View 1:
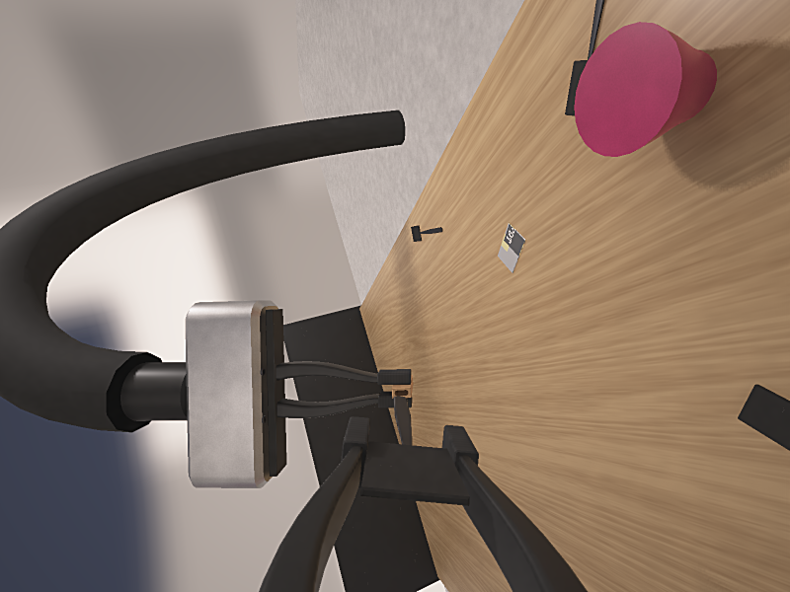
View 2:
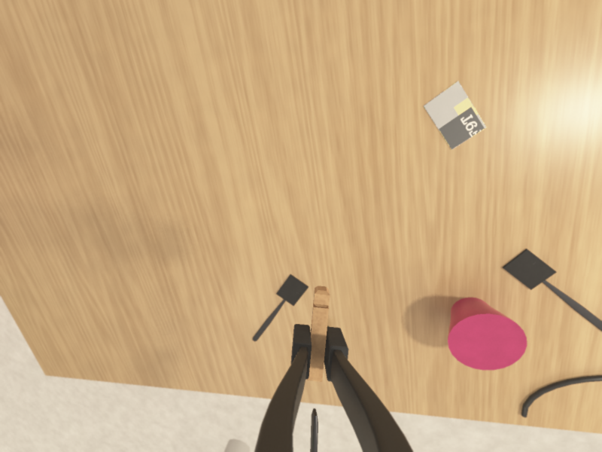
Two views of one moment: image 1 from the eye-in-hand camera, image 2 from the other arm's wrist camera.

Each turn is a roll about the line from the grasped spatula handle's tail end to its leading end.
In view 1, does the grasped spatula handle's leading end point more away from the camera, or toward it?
away

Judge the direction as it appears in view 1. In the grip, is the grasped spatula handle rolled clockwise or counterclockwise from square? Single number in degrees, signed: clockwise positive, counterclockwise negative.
0.0

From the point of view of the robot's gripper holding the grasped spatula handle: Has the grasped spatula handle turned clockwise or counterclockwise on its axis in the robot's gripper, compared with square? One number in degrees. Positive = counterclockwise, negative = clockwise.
0.0
